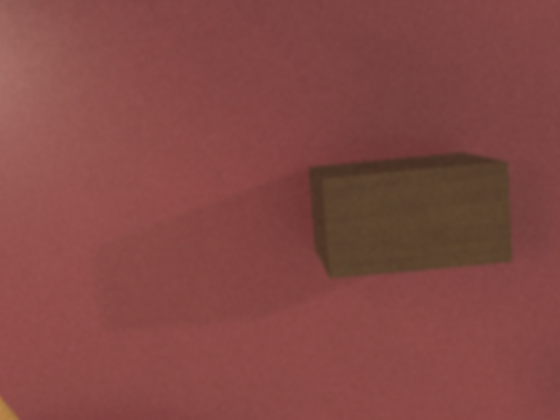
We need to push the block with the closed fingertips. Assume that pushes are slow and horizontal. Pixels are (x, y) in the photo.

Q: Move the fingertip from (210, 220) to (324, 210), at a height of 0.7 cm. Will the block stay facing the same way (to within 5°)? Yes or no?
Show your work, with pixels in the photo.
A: In the photo, it goes mostly right.
The center of mass is at (401, 210). Projected to the push's height, it's at (391, 204).
The push's line passes through the center of mass.
Pushing right, through the center of mass, slides it with almost no turn.
Answer: Yes
